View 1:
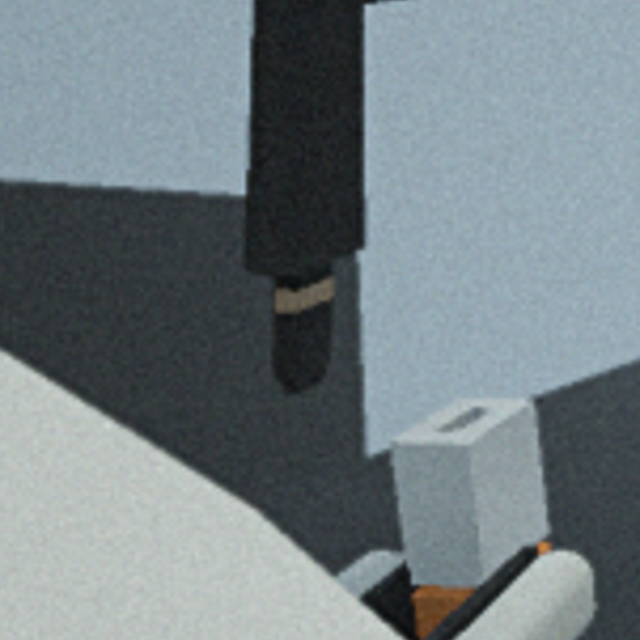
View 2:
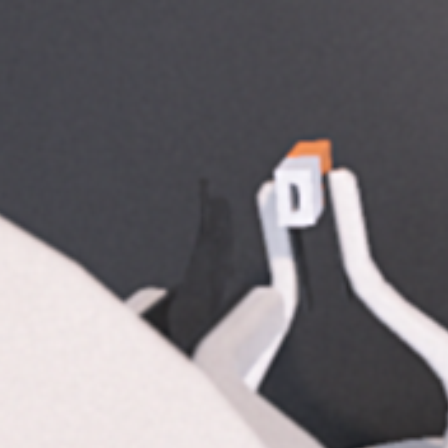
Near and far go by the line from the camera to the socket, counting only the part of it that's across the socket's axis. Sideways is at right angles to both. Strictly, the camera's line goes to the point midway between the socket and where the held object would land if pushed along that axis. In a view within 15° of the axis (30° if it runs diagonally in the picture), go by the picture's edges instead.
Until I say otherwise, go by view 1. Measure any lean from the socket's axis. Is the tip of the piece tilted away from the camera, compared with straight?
Yes
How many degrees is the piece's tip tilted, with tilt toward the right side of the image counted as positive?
-8°
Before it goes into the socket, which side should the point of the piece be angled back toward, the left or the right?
It should be angled back toward the right.
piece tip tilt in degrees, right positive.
-8
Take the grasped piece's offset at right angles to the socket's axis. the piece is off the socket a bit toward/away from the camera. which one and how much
away, 5.4 mm
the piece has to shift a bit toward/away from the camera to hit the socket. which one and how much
toward, 5.4 mm
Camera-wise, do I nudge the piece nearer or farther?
nearer
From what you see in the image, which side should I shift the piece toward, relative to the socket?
The right
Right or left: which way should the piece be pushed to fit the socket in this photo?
It should be pushed to the right.
